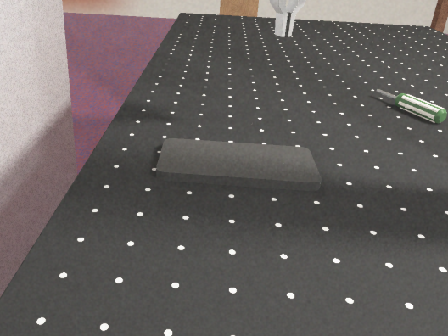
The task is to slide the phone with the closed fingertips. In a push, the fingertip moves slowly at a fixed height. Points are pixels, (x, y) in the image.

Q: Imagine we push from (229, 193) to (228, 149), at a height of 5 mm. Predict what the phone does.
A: It slides, and turns clockwise by about 25° (seen from above).
